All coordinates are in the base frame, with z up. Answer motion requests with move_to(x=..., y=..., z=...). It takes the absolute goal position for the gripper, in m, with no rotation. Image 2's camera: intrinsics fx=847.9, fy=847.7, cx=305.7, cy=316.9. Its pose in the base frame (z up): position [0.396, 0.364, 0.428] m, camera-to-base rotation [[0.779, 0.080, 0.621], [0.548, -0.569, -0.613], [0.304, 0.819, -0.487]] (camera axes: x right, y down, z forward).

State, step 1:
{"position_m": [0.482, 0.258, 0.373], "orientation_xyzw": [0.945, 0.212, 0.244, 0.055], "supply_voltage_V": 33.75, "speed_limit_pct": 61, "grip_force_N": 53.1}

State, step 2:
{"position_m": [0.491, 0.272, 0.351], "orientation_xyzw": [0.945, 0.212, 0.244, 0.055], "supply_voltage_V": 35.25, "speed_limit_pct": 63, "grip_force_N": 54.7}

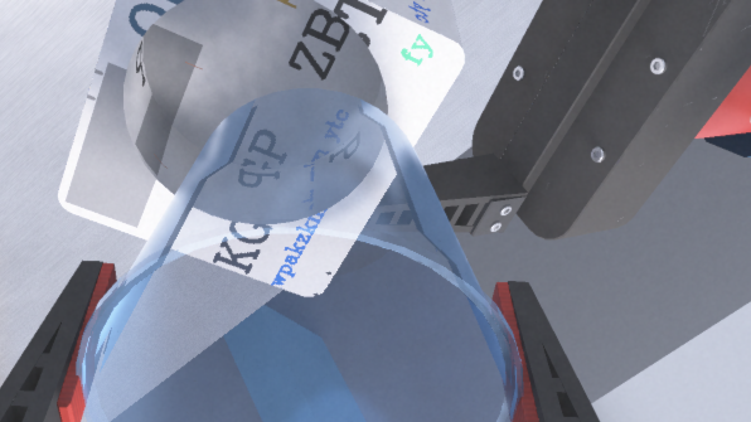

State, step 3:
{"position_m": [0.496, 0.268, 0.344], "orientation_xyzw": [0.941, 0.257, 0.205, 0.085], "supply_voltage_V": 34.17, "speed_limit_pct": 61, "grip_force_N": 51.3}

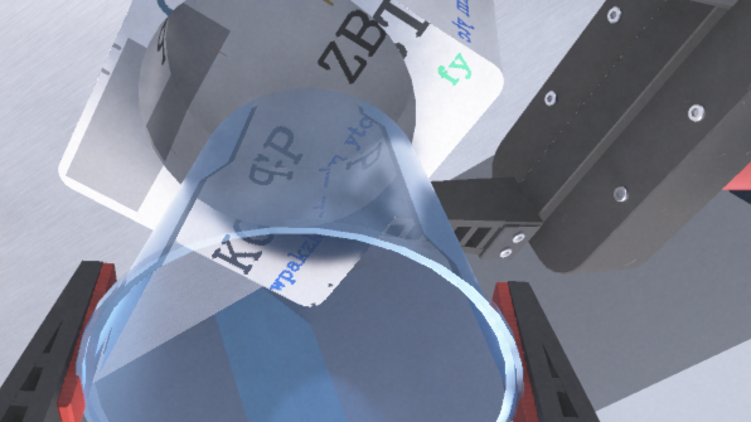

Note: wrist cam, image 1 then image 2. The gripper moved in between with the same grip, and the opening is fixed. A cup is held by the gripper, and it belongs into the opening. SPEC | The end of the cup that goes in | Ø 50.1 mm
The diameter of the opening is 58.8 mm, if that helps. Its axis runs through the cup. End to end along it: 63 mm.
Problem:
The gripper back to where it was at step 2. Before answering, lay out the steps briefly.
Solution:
Now at [0.496, 0.268, 0.344]
Move by [-0.005, 0.004, 0.007]
x: 0.496 - 0.005 = 0.491
y: 0.268 + 0.004 = 0.272
z: 0.344 + 0.007 = 0.351
Answer: move_to(x=0.491, y=0.272, z=0.351)
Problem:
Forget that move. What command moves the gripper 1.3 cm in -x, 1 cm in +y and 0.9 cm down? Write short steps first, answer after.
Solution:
Now at [0.496, 0.268, 0.344]
Move by [-0.013, 0.010, -0.009]
x: 0.496 - 0.013 = 0.483
y: 0.268 + 0.010 = 0.278
z: 0.344 - 0.009 = 0.335
Answer: move_to(x=0.483, y=0.278, z=0.335)
